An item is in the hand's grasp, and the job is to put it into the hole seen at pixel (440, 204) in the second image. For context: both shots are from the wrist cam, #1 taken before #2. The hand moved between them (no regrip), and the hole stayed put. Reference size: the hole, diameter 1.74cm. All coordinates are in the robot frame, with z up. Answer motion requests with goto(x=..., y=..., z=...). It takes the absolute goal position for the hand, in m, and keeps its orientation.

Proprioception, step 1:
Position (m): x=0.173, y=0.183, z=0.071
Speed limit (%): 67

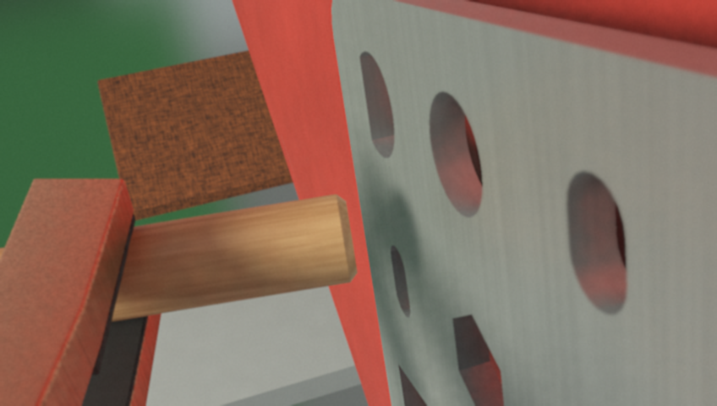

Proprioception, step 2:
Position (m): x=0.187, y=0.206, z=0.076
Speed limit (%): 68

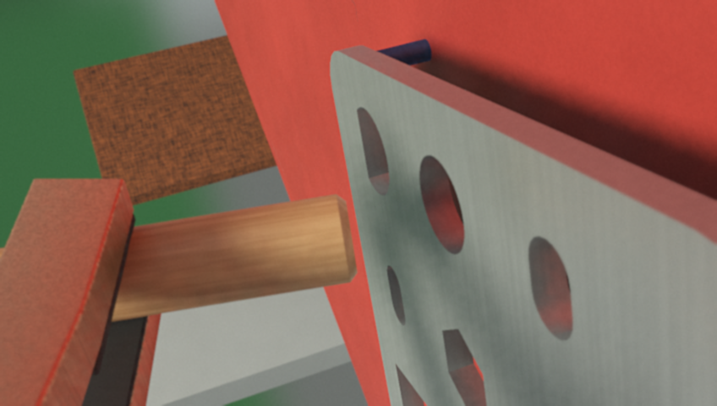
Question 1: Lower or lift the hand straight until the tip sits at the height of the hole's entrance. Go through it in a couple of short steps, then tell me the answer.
Now at x=0.187, y=0.206, z=0.076
Move by x=0.000, y=0.000, z=-0.016
x: 0.187 + 0.000 = 0.187
y: 0.206 + 0.000 = 0.206
z: 0.076 - 0.016 = 0.060
=> goto(x=0.187, y=0.206, z=0.060)
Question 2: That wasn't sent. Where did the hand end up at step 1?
x=0.173, y=0.183, z=0.071
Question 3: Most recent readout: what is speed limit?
68%
